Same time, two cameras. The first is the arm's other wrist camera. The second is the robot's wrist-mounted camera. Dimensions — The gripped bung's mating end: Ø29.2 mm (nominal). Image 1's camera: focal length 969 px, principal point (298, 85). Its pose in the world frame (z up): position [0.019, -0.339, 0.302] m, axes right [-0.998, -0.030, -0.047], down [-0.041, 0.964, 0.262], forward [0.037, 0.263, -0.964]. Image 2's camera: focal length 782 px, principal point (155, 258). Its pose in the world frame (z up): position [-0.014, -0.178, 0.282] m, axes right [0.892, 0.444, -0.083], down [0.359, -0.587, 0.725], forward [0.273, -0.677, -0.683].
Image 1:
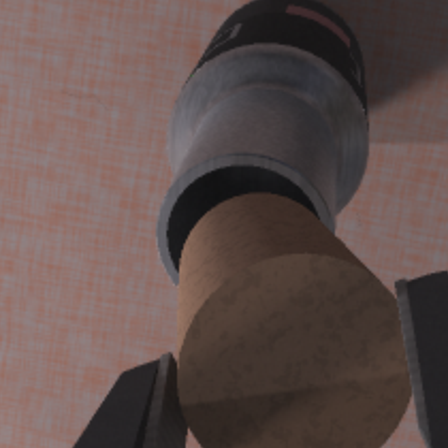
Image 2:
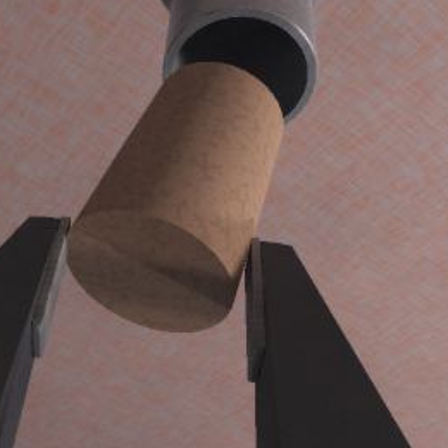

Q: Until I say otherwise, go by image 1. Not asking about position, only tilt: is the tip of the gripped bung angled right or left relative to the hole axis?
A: left
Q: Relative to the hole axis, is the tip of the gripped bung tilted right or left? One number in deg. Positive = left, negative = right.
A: 10
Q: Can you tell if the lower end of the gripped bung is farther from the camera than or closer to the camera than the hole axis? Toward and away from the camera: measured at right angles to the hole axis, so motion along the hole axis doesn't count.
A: closer
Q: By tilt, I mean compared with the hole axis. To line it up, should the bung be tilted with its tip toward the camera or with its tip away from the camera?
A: Tilt it 11° with its tip toward the camera.
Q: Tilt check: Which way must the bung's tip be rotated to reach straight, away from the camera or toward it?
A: The tip must be rotated 11° toward the camera.
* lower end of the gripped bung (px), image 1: (258, 269)
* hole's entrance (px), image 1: (244, 239)
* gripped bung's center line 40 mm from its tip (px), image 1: (294, 359)
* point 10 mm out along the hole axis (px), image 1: (239, 262)
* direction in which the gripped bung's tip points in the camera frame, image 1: [-0.16, -0.11, 0.98]
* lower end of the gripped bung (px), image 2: (219, 117)
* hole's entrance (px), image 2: (239, 78)
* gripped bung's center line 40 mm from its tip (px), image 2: (155, 258)
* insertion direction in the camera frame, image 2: [0.08, -0.73, 0.68]
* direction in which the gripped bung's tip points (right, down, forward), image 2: [0.33, -0.72, 0.61]
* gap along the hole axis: 0.0154 m
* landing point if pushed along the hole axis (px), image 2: (221, 75)
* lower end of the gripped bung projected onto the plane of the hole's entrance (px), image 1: (265, 232)
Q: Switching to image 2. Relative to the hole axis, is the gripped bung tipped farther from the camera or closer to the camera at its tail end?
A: farther
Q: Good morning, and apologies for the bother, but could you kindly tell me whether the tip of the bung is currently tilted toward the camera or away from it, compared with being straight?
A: Toward
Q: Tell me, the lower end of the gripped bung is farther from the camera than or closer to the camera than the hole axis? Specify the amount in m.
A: closer, 0.0006 m
